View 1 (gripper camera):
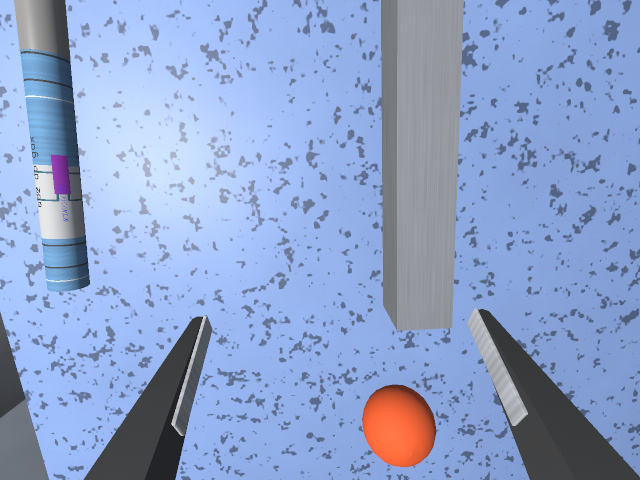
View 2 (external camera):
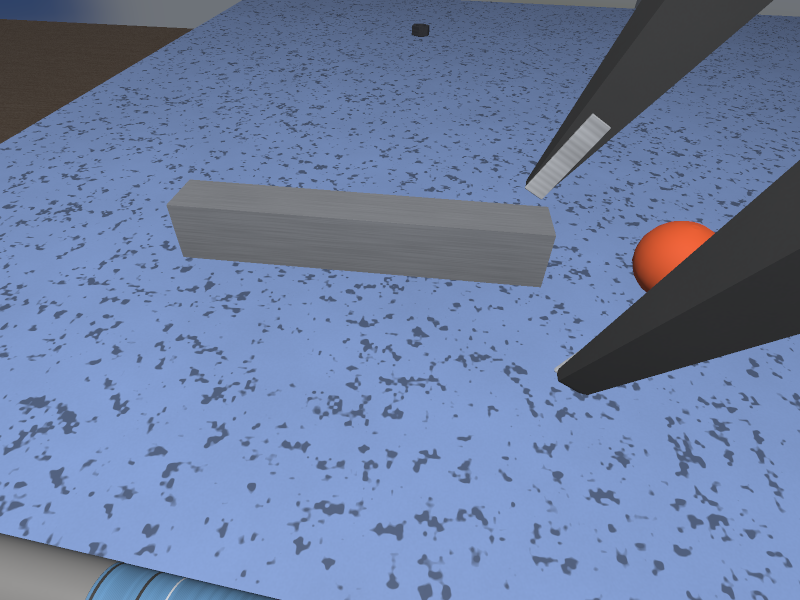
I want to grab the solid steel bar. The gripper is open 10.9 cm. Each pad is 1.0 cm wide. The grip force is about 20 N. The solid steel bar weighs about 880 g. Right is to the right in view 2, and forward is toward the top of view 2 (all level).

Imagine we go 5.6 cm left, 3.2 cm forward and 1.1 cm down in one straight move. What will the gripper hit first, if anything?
Nothing
